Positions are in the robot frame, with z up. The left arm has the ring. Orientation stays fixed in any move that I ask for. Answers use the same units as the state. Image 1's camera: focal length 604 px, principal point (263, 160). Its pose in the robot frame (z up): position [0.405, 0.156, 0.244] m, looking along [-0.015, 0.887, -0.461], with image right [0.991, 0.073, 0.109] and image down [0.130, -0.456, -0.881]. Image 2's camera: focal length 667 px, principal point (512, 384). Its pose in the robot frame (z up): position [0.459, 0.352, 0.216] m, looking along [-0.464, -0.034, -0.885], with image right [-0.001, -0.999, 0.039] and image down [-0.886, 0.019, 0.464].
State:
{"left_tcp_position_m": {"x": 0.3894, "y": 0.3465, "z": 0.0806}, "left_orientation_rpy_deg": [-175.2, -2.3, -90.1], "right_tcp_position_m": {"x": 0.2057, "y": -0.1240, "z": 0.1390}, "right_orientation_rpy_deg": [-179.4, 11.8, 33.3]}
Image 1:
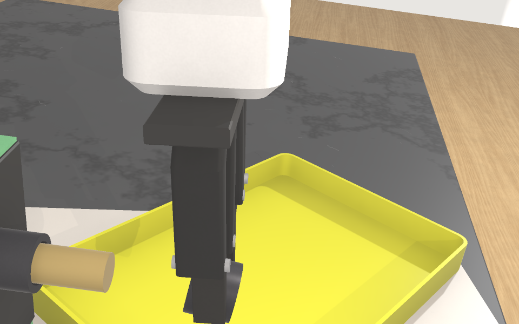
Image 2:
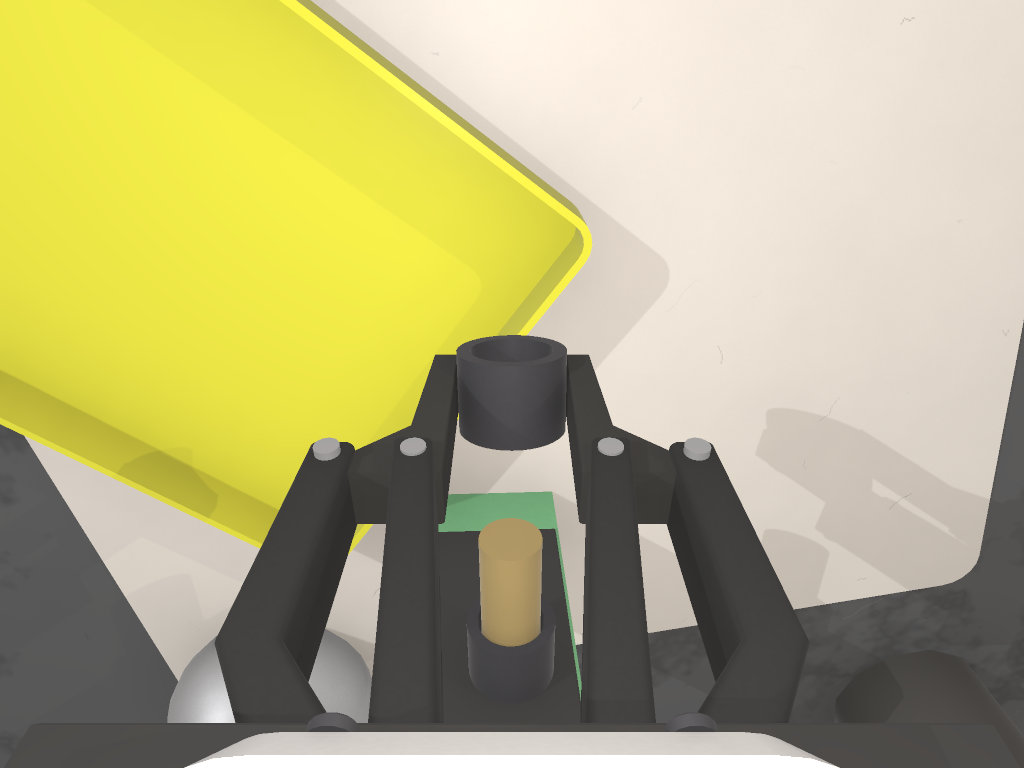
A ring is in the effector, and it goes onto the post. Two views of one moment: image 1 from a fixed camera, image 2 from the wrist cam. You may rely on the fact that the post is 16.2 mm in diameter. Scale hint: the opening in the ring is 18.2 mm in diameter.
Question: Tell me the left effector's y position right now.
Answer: 0.3465
